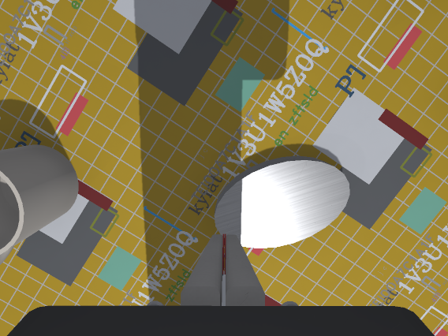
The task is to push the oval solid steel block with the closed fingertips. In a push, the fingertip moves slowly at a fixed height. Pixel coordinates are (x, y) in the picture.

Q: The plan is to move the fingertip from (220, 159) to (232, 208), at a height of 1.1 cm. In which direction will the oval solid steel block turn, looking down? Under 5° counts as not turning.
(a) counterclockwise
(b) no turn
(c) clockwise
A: a

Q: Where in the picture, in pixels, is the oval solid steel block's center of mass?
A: (279, 201)

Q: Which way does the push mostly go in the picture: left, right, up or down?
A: down
